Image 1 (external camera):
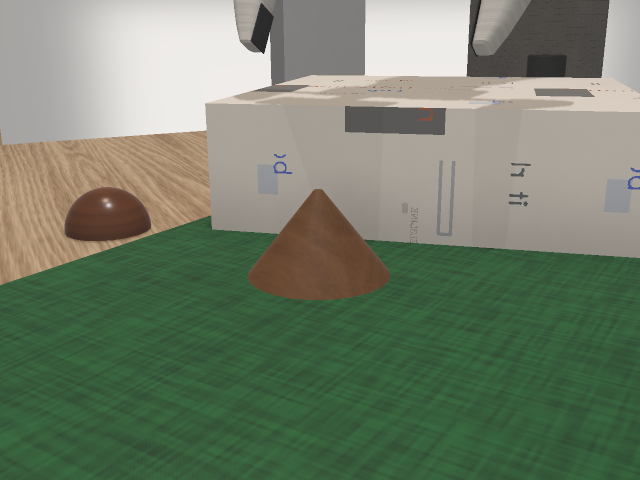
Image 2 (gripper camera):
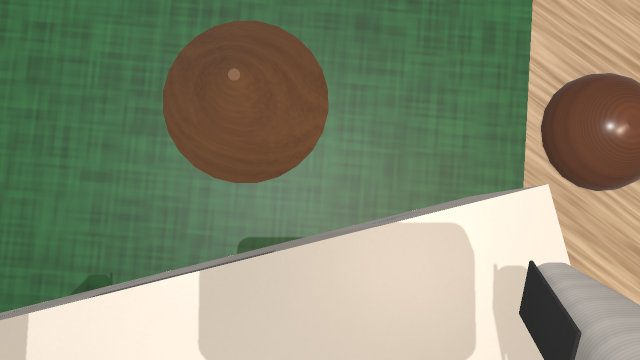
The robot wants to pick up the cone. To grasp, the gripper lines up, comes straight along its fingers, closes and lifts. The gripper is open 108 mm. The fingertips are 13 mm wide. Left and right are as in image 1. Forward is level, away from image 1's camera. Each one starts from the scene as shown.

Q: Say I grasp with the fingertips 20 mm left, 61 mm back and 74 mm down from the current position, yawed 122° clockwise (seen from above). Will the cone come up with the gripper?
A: No.

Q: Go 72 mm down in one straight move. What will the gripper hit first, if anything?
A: The box

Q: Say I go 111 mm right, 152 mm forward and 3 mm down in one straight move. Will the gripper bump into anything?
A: No

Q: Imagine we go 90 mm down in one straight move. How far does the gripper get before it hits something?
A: About 24 mm

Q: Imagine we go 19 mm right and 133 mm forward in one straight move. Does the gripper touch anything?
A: No

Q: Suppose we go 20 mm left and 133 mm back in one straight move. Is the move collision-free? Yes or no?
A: Yes
